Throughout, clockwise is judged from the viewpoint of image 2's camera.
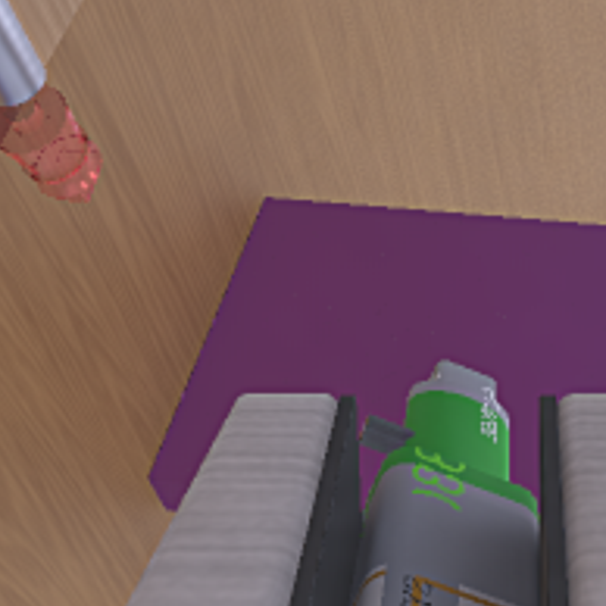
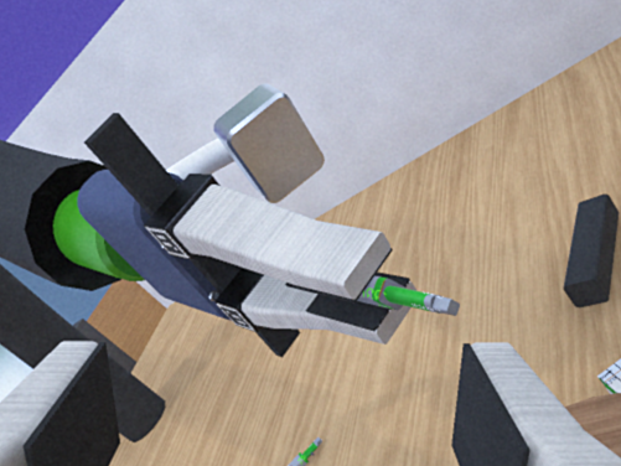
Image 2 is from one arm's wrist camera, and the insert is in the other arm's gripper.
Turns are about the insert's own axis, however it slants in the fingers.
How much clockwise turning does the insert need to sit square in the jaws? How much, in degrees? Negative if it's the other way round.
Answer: 23

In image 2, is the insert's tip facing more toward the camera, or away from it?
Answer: toward
